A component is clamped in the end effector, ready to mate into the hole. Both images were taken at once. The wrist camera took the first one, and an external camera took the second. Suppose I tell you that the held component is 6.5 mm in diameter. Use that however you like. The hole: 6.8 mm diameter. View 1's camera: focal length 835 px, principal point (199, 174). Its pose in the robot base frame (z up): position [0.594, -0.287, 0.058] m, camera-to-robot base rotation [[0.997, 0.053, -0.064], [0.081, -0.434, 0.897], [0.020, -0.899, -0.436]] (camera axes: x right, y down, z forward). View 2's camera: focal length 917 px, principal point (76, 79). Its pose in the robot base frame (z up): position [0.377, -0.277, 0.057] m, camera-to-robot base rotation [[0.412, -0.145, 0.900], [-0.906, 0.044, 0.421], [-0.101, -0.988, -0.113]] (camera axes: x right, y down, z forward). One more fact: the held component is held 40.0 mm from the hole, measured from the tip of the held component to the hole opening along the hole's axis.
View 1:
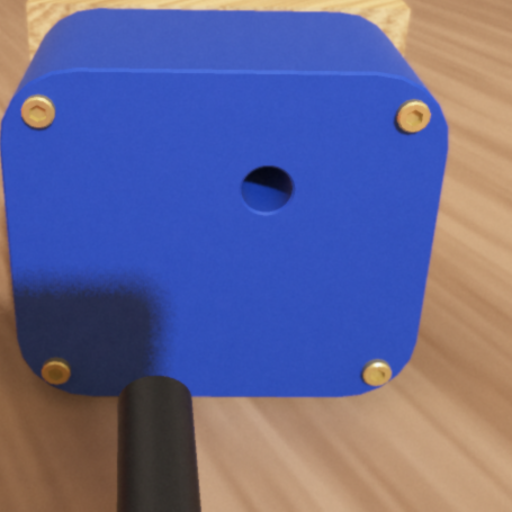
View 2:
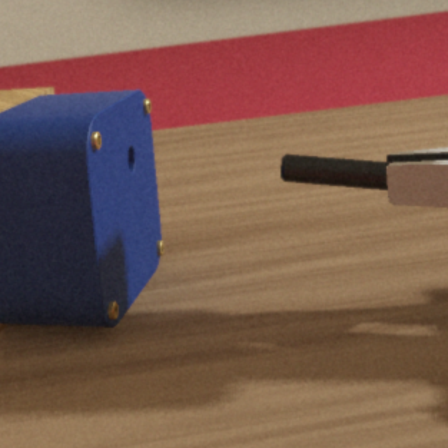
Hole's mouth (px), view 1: (267, 190)
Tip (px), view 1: (154, 393)
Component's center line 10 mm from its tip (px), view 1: (158, 491)
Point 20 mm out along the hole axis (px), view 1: (283, 272)
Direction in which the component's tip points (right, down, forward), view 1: [-0.07, -0.55, 0.83]
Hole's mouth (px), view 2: (131, 159)
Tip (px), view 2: (281, 167)
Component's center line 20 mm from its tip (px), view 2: (370, 174)
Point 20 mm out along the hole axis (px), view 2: (207, 157)
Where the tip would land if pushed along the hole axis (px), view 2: (117, 171)
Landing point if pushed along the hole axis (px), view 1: (164, 189)
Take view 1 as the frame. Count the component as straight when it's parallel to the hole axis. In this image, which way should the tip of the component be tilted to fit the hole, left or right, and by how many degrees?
Right, 3 degrees
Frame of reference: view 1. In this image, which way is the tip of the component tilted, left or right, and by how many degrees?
Left, 3 degrees
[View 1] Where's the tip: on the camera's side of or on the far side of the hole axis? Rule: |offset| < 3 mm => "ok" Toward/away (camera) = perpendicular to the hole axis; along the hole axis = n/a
ok
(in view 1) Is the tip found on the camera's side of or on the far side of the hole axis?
Camera's side
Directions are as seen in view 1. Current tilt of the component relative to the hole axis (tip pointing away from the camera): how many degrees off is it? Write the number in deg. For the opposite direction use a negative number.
-8
